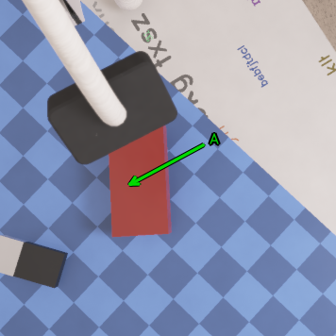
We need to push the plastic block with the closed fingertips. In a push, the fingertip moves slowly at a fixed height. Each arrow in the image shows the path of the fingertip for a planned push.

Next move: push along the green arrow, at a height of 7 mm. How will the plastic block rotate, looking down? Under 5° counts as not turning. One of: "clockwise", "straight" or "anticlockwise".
anticlockwise
